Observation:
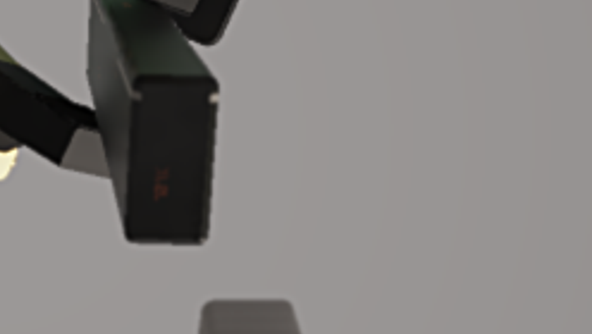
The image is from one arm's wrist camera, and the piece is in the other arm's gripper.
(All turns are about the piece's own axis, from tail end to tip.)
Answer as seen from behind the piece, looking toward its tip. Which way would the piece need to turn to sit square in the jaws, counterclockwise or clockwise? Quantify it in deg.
counterclockwise, 22.1°
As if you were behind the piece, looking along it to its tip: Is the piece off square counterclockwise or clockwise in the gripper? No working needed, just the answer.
clockwise
